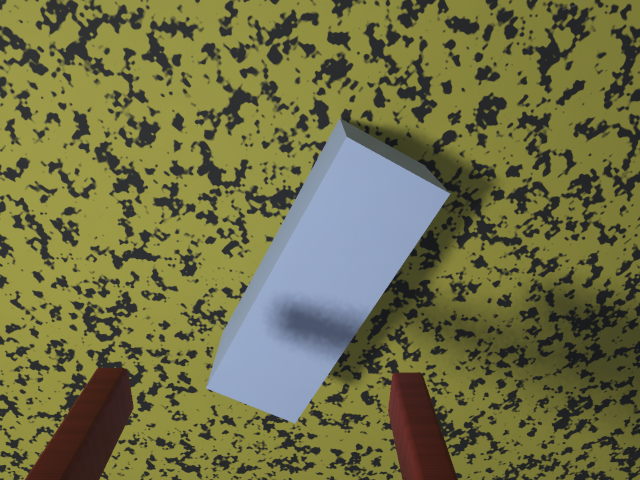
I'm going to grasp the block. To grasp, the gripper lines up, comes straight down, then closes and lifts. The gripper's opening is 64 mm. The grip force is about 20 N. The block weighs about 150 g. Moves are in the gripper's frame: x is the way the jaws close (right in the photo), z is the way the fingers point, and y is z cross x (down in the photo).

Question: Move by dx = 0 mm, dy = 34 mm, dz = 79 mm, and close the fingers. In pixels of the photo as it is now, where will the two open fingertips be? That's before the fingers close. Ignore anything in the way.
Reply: (206, 326) and (354, 328)

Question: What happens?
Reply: It's held firmly, and lifts cleanly.

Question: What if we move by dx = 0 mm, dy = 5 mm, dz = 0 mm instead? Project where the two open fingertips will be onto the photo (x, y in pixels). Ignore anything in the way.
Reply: (134, 403) and (387, 406)

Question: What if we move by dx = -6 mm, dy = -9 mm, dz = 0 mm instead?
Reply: (103, 358) and (370, 362)
